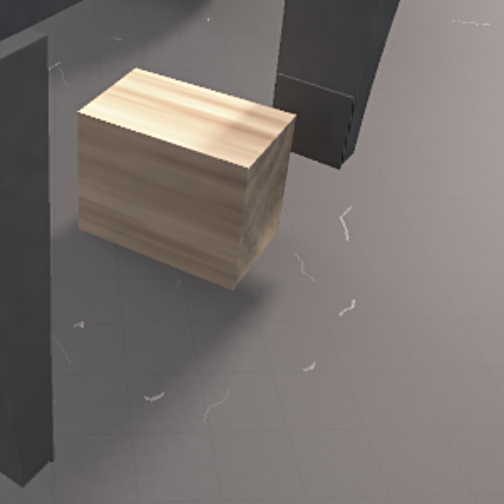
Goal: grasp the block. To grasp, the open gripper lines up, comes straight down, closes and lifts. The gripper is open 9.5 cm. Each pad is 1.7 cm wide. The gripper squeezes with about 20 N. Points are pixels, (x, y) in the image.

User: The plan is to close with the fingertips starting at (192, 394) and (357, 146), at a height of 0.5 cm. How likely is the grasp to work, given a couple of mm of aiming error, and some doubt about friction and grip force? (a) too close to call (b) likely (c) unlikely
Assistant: a
